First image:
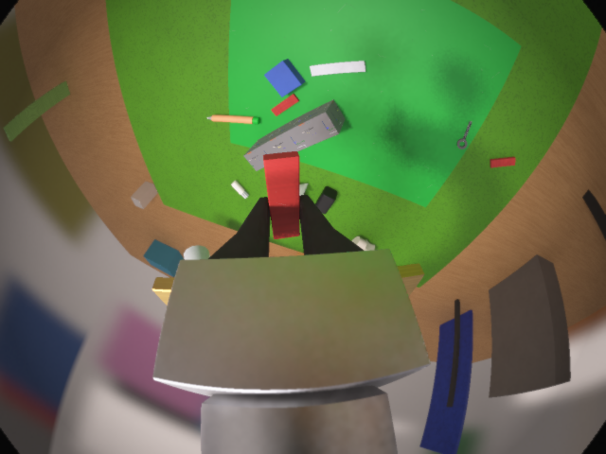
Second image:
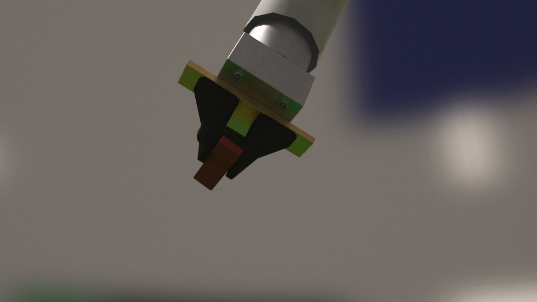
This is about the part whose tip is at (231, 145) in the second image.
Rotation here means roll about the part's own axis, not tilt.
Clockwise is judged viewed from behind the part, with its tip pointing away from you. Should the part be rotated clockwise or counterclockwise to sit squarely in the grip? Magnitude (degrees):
Clockwise, 6°
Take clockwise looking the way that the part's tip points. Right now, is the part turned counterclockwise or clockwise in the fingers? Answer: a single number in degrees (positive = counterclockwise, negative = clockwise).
6
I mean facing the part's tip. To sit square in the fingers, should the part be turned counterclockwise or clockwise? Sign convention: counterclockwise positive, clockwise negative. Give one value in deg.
6
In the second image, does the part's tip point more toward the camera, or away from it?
Toward
